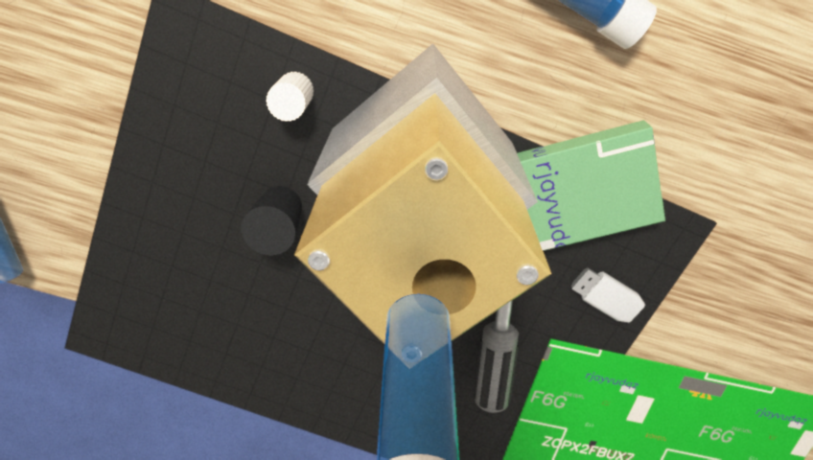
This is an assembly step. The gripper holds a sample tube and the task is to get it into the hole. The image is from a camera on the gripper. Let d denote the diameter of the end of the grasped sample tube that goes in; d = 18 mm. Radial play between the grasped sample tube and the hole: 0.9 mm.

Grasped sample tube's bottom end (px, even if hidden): (418, 317)
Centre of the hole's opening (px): (444, 287)
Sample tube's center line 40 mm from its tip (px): (418, 423)
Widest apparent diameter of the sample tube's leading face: 56 px
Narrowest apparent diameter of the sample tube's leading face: 45 px
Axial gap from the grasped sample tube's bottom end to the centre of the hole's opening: 17 mm
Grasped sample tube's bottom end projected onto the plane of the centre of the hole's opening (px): (418, 287)
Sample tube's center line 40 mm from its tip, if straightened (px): (417, 411)
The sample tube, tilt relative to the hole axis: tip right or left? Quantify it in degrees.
0 degrees
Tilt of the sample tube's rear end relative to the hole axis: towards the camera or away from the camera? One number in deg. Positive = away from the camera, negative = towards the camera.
5
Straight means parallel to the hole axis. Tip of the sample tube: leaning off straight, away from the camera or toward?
Toward
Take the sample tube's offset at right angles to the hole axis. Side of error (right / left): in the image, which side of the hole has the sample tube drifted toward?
Left
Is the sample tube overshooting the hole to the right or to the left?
left
